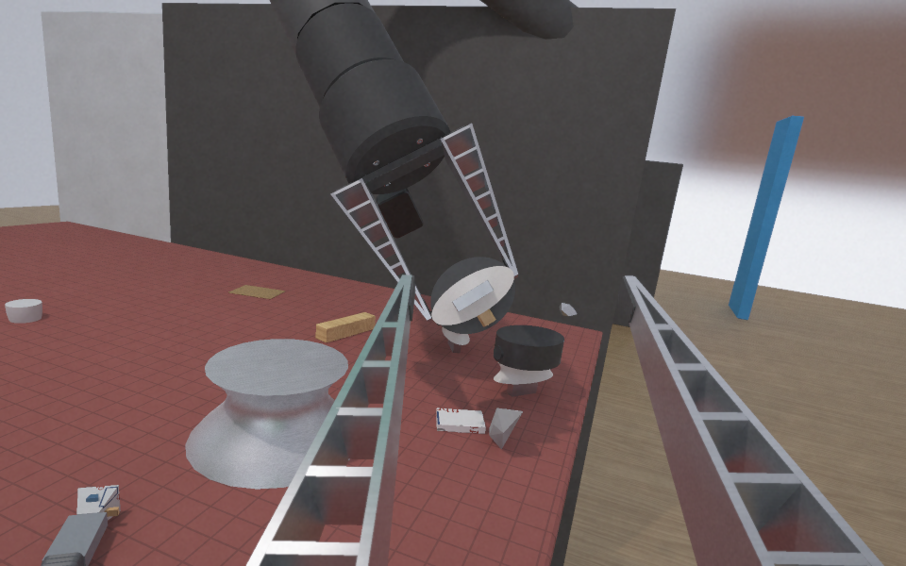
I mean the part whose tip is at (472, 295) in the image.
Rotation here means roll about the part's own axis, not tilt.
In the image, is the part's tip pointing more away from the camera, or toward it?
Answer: toward
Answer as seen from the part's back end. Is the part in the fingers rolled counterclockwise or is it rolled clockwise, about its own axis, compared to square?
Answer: clockwise
